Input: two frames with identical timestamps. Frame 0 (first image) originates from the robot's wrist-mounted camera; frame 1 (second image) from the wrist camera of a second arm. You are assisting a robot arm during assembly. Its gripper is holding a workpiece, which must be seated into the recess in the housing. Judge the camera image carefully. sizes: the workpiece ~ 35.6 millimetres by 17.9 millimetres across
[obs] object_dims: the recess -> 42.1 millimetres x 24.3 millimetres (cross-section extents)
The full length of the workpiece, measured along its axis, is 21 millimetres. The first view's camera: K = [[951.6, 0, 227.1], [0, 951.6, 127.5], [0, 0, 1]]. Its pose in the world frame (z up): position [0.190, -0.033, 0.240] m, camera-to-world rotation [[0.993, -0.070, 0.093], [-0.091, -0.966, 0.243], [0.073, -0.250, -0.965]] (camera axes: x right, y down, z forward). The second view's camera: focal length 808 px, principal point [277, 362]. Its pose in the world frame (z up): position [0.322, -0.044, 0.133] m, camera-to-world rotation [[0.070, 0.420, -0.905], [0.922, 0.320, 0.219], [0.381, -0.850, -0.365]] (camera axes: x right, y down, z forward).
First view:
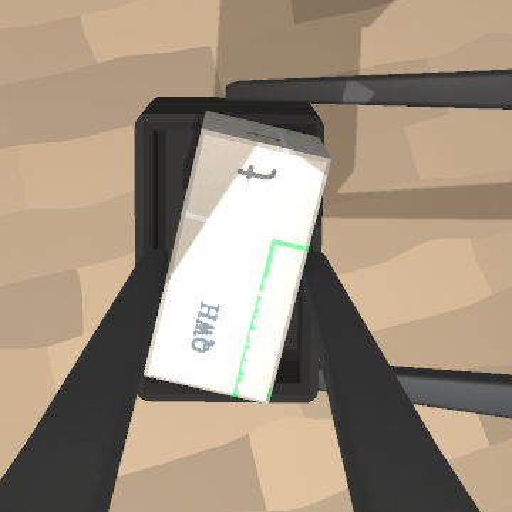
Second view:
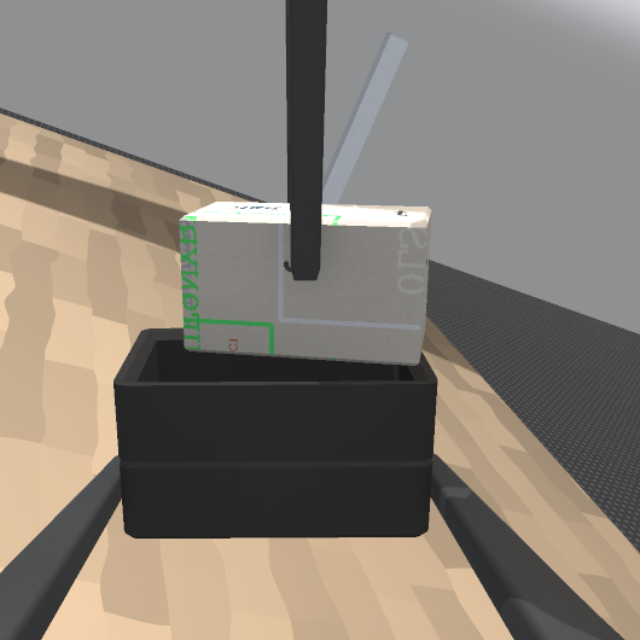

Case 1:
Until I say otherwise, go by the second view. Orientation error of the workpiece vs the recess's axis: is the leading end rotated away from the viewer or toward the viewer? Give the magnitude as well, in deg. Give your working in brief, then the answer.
Leading end at [309, 342]
10 mm back along its center line: [309, 280]
If it were straight, that would be at [309, 280]
The difference has a component of 0.0 px toward the viewer
At about 1.43 px/mm, that's 0.0 / 1.43 = 0.0 mm
Its rear end leans asin(0.0 / 10) = 0° that way
So: 0°
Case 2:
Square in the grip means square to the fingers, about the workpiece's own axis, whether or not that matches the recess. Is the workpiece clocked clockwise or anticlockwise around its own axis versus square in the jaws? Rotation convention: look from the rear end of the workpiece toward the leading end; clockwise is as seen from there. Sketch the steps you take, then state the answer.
Across its leading end, its midline runs from [205, 336] to [418, 348]
Square in the fingers, that would run from [201, 342] to [416, 341]
So it's rolled about 13° clockwise
So: Clockwise
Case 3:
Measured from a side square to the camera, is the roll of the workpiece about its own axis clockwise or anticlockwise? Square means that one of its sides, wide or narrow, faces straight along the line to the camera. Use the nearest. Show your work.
Across its leading end, its midline runs from [205, 336] to [418, 348]
Square to the camera, that would run from [201, 341] to [417, 343]
So it's rolled about 10° clockwise
So: Clockwise
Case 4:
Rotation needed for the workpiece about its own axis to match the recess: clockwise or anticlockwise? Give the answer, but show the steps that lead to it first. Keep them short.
Across its leading end, its midline runs from [205, 336] to [418, 348]
Matched to the recess, that would run from [201, 342] to [416, 341]
So it's rolled about 13° clockwise
So: Anticlockwise
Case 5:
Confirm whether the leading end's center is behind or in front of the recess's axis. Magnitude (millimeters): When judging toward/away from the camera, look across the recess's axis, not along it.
In front, 1.1 mm
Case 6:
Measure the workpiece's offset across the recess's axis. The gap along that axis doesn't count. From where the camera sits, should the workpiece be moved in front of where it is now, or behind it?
behind
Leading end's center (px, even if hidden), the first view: [235, 232]
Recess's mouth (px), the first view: [228, 261]
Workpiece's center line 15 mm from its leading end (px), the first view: [235, 258]
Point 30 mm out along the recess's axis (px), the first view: [225, 326]
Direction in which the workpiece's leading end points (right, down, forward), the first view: [0.01, -0.14, 0.99]
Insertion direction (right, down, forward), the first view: [0.01, -0.14, 0.99]
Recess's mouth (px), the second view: [275, 353]
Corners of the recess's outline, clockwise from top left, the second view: [156, 332], [394, 331], [417, 377], [133, 379]
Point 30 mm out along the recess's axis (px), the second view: [274, 163]
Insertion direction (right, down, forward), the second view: [0.00, 0.95, 0.32]
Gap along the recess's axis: 2.2 mm
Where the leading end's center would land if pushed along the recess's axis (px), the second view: [308, 355]
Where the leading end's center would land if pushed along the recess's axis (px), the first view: [235, 229]
